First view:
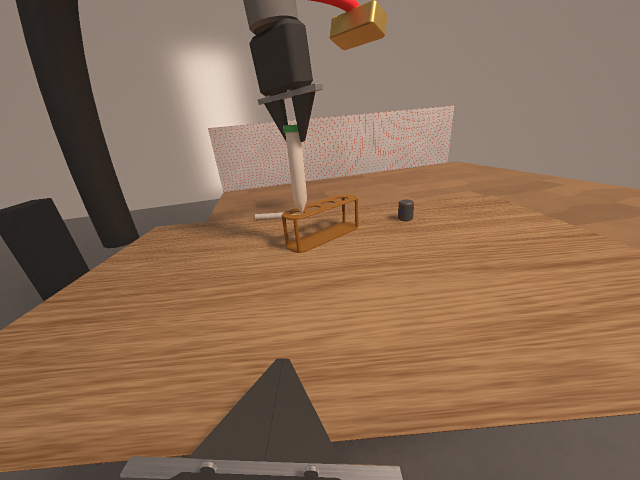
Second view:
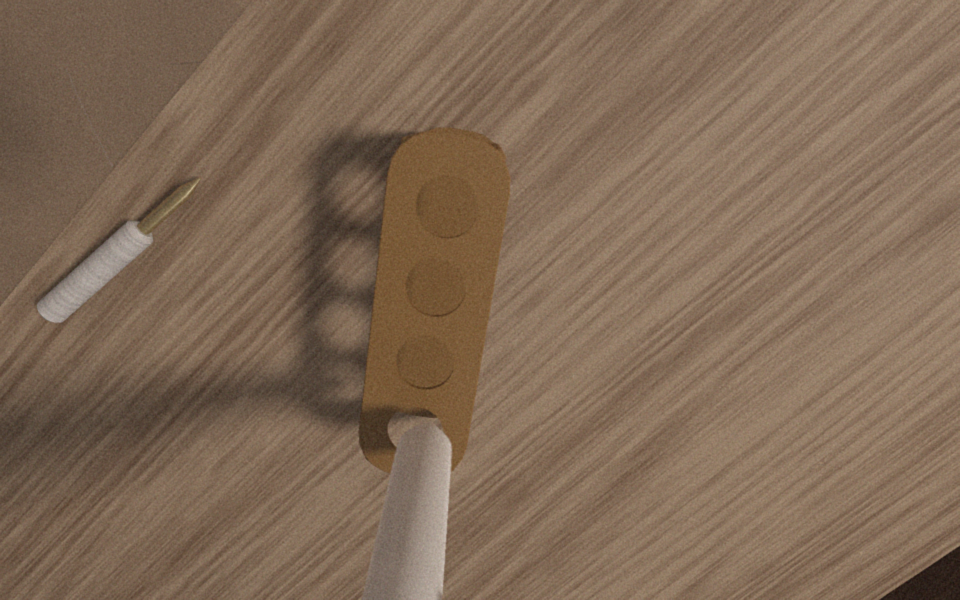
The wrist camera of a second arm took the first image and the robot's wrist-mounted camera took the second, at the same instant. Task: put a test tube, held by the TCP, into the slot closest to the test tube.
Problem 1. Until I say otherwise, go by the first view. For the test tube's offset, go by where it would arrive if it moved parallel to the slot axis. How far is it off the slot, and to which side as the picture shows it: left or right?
6 mm to the right
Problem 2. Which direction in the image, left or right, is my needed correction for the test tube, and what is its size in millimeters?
Left, 6 mm
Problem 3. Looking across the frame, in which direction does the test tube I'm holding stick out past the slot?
To the right.
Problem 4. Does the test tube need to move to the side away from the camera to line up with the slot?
Yes
